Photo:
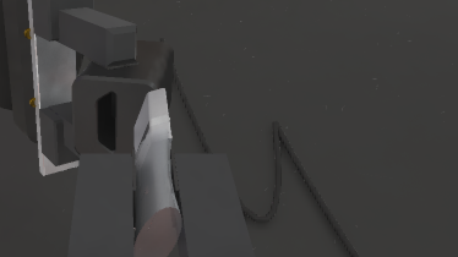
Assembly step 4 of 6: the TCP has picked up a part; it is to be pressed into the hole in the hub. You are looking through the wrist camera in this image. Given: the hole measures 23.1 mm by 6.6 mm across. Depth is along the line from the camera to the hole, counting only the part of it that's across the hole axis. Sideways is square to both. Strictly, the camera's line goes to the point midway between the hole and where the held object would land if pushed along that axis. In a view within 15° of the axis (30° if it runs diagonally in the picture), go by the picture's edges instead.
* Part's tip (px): [147, 112]
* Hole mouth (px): [106, 122]
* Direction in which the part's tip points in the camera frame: [0.01, -0.59, 0.81]
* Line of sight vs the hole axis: 27°
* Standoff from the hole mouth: 8.4 mm
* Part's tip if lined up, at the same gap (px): [100, 132]
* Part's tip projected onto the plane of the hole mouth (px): [150, 103]

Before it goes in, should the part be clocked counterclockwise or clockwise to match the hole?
counterclockwise

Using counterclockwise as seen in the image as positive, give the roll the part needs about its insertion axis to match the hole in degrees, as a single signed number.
17

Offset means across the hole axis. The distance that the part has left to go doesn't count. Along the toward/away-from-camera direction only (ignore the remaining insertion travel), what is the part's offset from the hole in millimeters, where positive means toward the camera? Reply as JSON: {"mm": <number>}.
{"mm": 14.4}

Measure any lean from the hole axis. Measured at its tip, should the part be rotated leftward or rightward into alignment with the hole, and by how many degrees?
Rightward, 14°

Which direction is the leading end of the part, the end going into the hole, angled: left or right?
left

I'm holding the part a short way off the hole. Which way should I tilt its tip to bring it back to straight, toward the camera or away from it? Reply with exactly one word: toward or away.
away

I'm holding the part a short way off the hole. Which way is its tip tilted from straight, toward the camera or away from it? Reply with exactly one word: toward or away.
toward
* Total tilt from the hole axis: 15°
